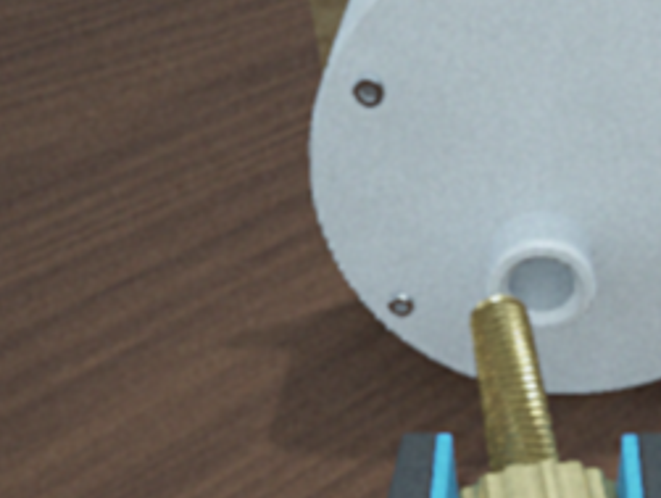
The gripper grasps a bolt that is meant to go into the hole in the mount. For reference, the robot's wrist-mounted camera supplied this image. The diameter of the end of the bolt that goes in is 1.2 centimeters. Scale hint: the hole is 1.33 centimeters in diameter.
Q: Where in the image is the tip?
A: (498, 315)
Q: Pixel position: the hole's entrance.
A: (541, 291)
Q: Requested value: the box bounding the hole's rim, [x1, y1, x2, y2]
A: [508, 263, 574, 317]
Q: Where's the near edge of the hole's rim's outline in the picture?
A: (542, 263)
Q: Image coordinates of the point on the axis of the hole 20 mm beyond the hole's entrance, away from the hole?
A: (541, 359)
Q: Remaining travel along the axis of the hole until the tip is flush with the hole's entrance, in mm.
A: 8 mm
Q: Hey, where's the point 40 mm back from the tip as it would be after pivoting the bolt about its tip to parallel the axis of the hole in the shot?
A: (491, 474)
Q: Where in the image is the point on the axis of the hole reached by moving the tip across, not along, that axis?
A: (541, 317)
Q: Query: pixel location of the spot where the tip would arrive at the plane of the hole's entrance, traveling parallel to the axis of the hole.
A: (500, 289)
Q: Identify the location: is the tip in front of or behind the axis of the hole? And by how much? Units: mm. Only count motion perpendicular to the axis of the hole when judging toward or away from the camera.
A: 0 mm
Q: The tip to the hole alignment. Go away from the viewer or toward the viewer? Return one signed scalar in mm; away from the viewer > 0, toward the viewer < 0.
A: 0
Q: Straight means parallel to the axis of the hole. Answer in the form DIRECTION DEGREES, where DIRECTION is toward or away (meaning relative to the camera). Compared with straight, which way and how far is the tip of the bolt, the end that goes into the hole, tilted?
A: toward 7
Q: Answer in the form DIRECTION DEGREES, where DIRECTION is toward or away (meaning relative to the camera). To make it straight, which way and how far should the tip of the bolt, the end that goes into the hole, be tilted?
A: away 7
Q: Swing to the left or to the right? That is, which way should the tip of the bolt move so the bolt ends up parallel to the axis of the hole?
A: right
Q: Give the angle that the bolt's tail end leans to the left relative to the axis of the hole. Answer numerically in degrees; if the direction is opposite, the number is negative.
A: -9
